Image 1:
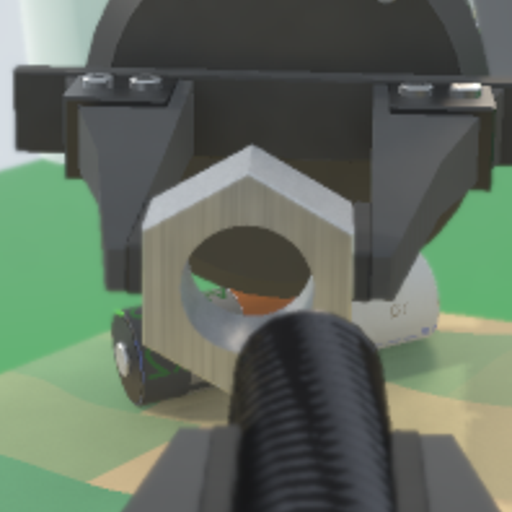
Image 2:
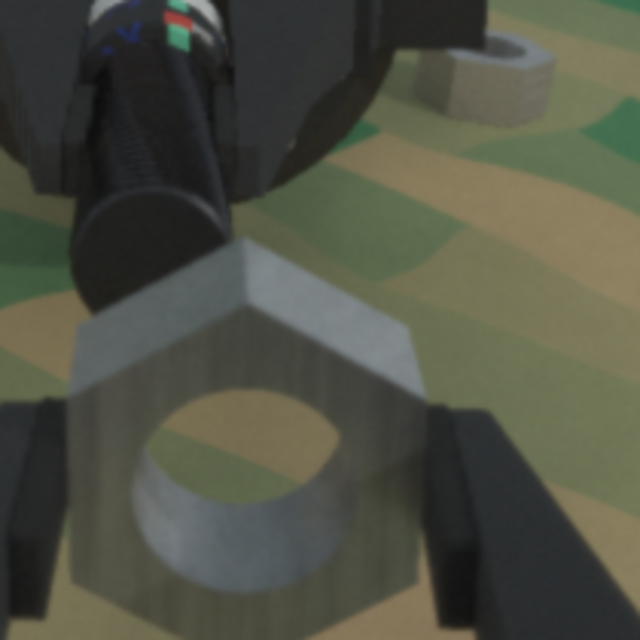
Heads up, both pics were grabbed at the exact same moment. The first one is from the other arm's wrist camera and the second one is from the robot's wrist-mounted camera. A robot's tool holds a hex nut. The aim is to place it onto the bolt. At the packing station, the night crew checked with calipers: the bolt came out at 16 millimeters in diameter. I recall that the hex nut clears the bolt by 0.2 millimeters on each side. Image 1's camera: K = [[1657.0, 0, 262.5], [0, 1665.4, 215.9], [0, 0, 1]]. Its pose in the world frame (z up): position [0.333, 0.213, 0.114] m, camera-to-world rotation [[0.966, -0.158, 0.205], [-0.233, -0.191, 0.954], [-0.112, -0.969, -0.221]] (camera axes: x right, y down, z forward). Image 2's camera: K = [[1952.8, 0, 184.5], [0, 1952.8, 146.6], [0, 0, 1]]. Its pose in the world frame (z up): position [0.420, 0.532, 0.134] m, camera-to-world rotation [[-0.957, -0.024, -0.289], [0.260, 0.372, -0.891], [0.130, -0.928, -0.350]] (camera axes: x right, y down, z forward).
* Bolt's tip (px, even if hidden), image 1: [307, 377]
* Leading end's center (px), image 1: [247, 290]
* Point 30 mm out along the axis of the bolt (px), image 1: [304, 282]
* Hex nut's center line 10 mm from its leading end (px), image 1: [250, 264]
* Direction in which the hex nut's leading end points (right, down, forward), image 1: [-0.03, 0.28, -0.96]
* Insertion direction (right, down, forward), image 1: [-0.01, 0.29, -0.96]
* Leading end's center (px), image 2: [240, 411]
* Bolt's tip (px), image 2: [152, 265]
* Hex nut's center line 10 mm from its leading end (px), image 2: [244, 469]
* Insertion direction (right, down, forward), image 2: [-0.02, -0.29, 0.96]
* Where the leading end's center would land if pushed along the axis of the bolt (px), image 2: [226, 276]
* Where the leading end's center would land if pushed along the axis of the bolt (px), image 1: [240, 386]
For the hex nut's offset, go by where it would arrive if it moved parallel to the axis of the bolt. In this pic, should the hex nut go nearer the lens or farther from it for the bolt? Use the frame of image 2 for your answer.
Nearer
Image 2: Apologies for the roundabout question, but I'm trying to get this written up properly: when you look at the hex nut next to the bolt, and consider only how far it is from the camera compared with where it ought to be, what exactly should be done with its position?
Move it closer to the camera
